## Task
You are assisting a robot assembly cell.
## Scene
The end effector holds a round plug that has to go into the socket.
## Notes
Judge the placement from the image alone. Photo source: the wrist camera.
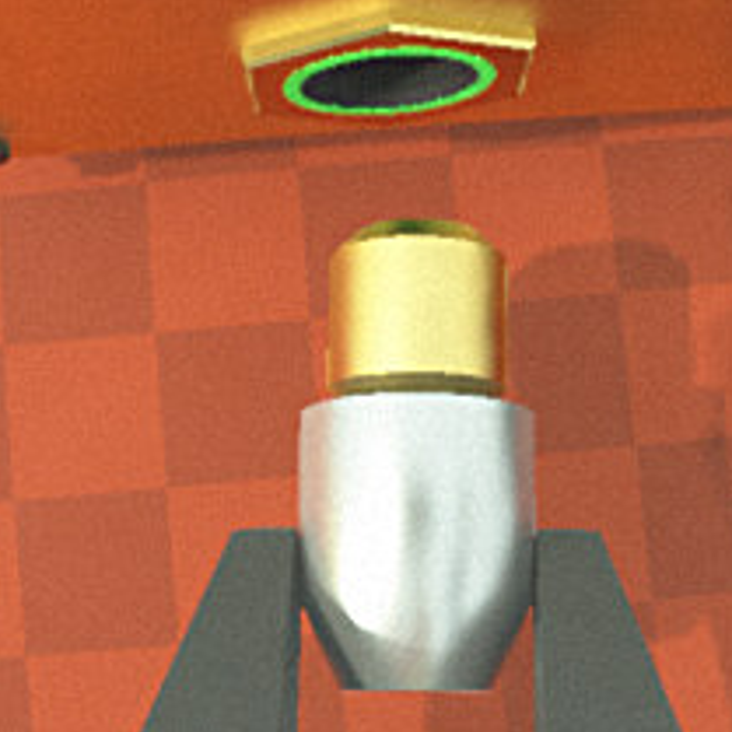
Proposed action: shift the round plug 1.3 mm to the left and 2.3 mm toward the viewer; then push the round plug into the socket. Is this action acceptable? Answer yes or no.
No. Tilt the round plug's tail end 5° to the right and 5° away from the viewer, pivoting on its tip. Then make that move, and slide it straight in.
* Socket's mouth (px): [389, 82]
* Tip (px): [418, 236]
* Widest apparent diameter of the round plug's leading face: 122 px
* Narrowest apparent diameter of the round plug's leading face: 35 px
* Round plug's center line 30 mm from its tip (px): [416, 631]
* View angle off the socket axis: 72°
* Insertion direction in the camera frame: [-0.08, -0.99, 0.13]
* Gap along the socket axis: 11.8 mm
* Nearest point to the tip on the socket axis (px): [401, 231]
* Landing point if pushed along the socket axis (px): [406, 90]
